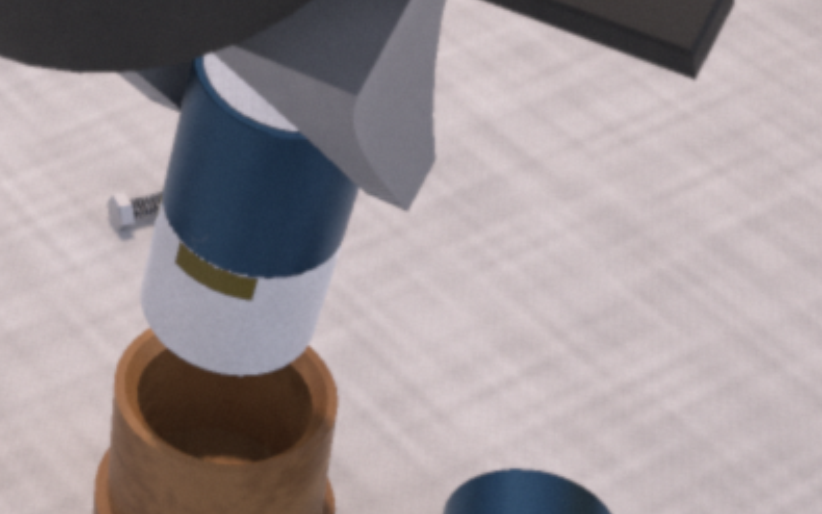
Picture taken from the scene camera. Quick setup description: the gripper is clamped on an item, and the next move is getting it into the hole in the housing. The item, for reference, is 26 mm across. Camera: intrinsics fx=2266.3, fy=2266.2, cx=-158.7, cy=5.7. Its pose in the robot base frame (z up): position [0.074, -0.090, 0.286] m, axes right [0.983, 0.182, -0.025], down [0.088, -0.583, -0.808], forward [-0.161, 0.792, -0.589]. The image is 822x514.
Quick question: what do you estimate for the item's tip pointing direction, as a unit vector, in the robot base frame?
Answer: [-0.10, 0.12, -0.99]
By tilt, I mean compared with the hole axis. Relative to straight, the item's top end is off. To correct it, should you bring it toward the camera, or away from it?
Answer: away
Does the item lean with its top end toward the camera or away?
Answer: toward
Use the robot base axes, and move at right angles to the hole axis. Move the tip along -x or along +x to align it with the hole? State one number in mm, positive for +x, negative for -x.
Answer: 1.0
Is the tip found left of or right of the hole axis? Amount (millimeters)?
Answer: Left, 1.0 mm
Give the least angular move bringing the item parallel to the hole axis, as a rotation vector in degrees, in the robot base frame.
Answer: [-7, -6, 0]
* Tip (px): [227, 305]
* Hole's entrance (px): [225, 389]
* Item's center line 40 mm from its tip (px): [277, 119]
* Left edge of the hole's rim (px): [138, 377]
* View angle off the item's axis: 41 degrees
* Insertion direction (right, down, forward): [0.02, 0.81, 0.59]
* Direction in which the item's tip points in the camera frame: [-0.05, 0.72, 0.69]
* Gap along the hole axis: 16.8 mm
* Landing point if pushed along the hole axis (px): [219, 386]
